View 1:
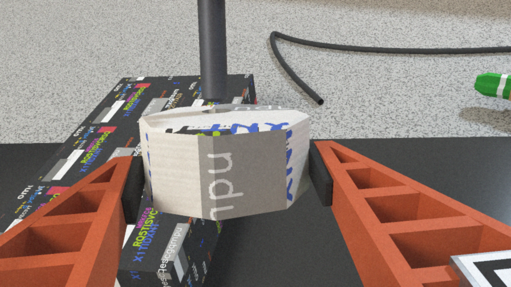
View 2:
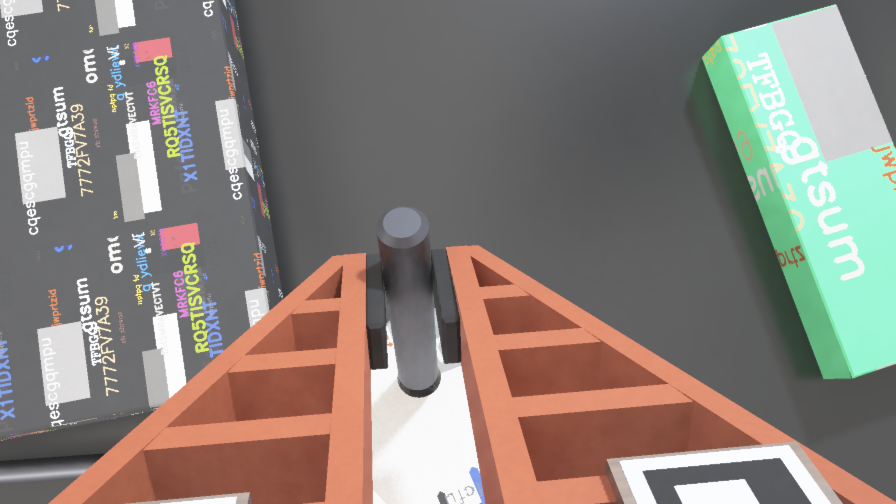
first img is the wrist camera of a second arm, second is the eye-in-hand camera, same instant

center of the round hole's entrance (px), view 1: [216, 110]
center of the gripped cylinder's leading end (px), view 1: [214, 101]
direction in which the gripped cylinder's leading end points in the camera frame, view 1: [0.02, 0.99, 0.17]
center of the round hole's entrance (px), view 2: [419, 377]
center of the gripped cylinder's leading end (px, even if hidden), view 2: [418, 374]
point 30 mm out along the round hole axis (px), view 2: [413, 298]
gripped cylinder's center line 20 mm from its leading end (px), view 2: [412, 317]
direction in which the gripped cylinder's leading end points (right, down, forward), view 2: [0.02, 0.58, 0.82]
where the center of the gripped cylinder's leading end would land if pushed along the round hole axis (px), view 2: [418, 380]
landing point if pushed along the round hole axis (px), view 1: [215, 111]
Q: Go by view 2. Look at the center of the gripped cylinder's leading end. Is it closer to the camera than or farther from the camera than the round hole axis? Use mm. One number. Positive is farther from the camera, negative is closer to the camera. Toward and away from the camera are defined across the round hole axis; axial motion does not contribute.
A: -0.6
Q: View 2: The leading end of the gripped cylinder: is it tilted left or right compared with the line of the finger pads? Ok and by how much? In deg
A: 1.7 degrees right
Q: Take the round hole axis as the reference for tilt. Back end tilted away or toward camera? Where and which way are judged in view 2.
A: away
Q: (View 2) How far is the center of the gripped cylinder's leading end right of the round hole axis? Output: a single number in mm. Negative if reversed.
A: -0.1
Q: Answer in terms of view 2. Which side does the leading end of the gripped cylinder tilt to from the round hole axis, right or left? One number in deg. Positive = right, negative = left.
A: 0.9
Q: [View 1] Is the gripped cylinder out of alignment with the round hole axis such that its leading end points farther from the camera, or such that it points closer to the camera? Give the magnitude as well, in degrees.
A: 3.5 degrees closer
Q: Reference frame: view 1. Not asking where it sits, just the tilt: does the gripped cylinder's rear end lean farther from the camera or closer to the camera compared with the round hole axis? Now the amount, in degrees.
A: 3.5 degrees farther
